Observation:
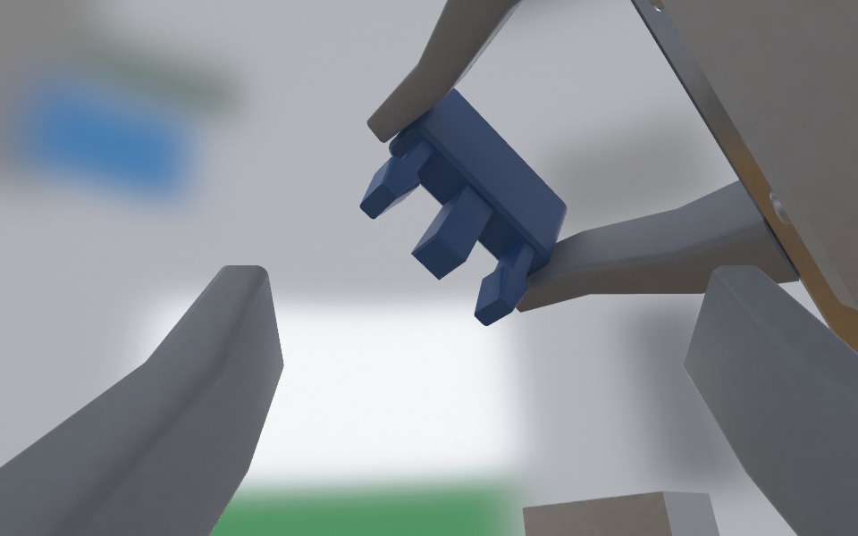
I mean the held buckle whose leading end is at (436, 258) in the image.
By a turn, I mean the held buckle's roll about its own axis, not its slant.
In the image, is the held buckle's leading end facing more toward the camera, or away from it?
Toward
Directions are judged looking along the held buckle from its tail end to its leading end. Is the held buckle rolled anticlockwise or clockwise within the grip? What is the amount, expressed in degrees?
Clockwise, 7.8 degrees
